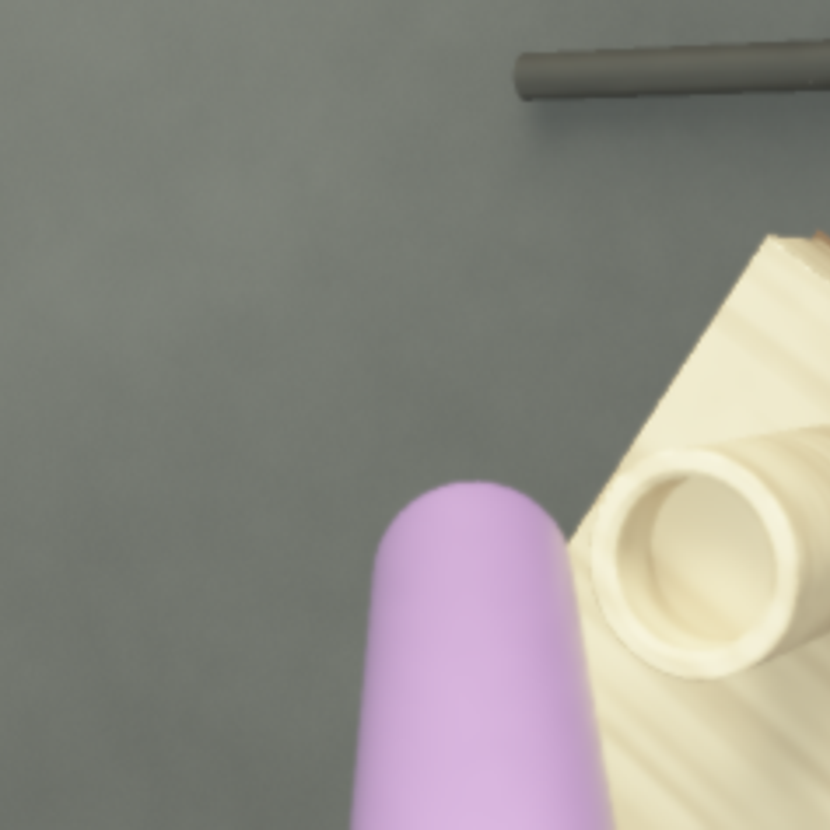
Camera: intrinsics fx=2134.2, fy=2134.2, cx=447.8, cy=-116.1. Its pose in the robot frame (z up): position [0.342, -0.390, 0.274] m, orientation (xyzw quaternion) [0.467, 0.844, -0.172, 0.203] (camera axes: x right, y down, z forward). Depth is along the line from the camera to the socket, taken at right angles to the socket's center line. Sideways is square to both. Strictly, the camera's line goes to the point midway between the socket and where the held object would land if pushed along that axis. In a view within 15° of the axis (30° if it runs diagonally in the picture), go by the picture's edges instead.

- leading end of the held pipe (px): (473, 581)
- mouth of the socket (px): (689, 564)
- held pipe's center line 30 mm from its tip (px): (479, 751)
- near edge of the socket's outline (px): (765, 543)
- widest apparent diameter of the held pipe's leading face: 200 px
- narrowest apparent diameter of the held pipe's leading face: 195 px
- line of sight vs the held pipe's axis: 21°
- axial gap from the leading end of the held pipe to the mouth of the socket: 47.2 mm
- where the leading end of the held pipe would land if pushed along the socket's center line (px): (690, 524)

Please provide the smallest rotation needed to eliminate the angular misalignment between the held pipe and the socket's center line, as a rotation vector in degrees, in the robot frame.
[30, 5, 2]

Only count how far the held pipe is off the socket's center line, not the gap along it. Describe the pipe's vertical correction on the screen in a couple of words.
Move it down

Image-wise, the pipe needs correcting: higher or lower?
Lower

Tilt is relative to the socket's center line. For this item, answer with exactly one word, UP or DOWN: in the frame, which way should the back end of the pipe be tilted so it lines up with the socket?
UP

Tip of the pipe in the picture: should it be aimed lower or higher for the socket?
lower

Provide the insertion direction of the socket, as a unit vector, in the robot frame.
[0.08, 0.00, -1.00]

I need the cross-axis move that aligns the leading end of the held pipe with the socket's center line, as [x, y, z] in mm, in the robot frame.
[3.2, 2.1, 0.2]

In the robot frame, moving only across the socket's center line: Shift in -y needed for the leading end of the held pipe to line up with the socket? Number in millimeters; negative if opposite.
-2.1

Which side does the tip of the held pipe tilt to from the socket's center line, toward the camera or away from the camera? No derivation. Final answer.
away
